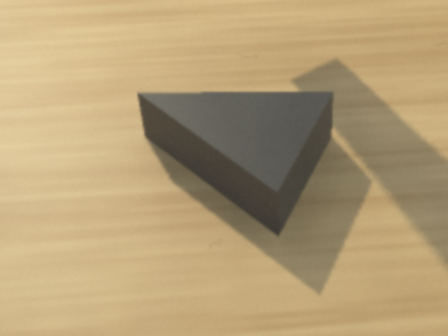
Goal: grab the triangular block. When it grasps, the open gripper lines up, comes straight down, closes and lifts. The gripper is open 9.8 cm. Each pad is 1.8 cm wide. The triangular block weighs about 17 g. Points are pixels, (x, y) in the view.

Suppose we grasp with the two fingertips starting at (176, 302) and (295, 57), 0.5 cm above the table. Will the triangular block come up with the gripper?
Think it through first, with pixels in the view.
Way in: clear.
The fingers overlap it by 1.3 cm from their tips.
Width at the pads: 3.4 cm
Once gripped, the pads press on it about 20° from head-on.
Weight: about 17 g
Center of mass: (249, 146), 0.1 cm horizontally from the middle of where it's gripped
The pads can hold that.
Answer: Yes
